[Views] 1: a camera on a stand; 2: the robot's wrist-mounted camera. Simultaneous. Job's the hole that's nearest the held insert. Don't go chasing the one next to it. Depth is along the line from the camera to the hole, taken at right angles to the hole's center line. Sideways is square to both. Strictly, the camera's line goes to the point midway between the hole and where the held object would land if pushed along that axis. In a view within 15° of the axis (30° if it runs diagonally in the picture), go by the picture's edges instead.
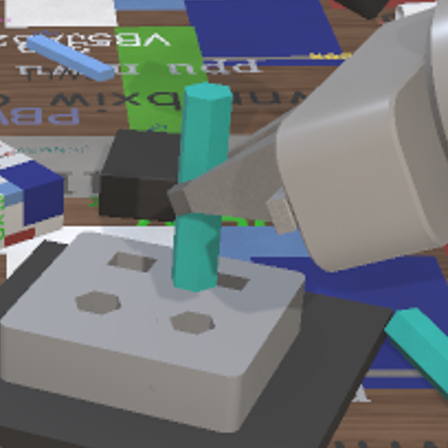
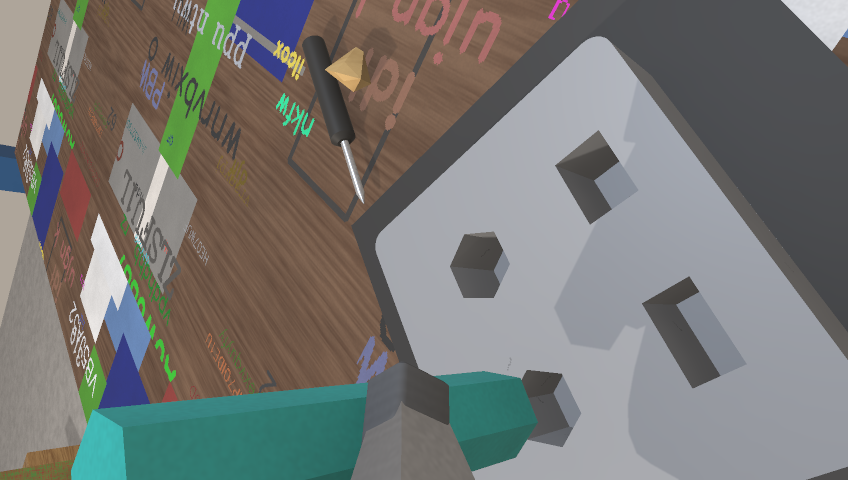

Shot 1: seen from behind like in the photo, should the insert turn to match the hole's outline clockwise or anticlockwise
anticlockwise

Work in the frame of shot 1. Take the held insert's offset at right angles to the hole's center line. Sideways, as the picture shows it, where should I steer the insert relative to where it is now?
Further right

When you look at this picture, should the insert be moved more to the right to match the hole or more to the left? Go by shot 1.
right

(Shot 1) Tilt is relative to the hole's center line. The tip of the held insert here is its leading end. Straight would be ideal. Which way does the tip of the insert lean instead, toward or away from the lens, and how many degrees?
Toward the lens, 2°

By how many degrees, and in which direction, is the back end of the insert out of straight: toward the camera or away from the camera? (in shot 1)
2°, away from the camera

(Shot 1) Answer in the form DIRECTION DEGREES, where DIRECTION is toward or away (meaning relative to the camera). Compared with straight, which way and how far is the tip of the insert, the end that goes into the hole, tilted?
toward 2
